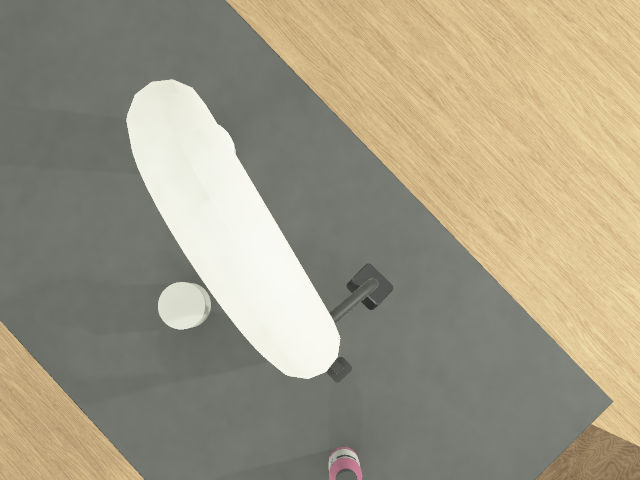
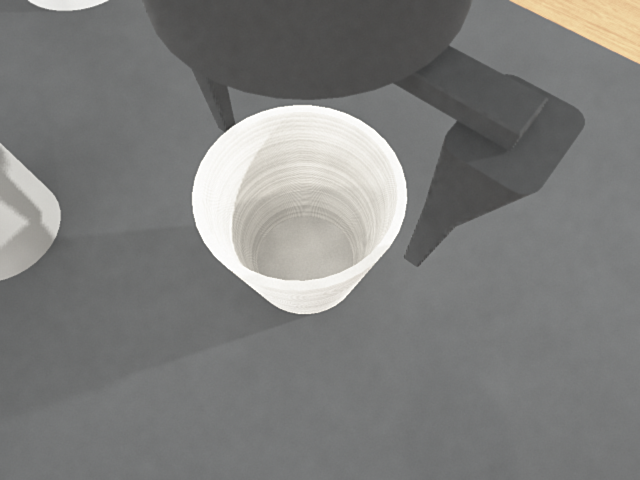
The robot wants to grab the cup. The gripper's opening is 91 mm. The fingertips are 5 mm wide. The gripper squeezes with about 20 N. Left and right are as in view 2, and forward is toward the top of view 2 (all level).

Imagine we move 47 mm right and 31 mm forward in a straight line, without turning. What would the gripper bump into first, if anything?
Nothing
